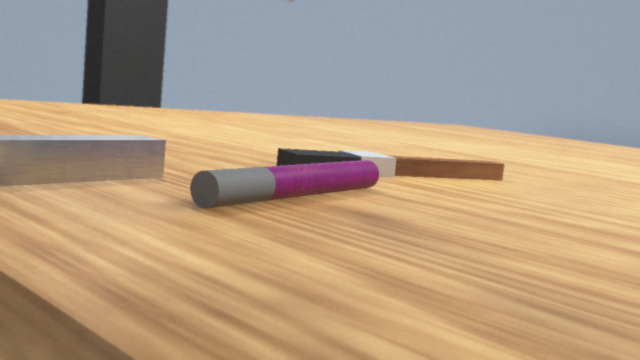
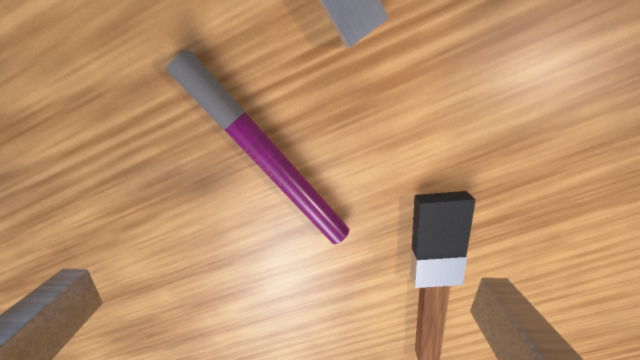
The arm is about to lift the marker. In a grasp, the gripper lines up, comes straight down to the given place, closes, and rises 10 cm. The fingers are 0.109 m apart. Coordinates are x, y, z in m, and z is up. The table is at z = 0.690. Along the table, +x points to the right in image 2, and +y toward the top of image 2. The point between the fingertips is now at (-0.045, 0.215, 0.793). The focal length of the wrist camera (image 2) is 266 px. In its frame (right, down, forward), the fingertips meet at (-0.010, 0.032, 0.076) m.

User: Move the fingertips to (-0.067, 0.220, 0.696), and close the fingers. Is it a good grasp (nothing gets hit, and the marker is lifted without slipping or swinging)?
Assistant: Yes

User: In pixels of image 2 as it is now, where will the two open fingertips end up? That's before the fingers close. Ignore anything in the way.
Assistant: (182, 156) and (360, 159)

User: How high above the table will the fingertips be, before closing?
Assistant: 0.006 m

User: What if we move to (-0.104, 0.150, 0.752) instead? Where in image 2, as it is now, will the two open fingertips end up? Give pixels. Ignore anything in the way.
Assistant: (90, 314) and (294, 319)

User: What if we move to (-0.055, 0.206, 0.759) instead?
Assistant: (143, 239) and (404, 245)

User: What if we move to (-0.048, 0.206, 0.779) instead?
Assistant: (128, 274) and (439, 281)
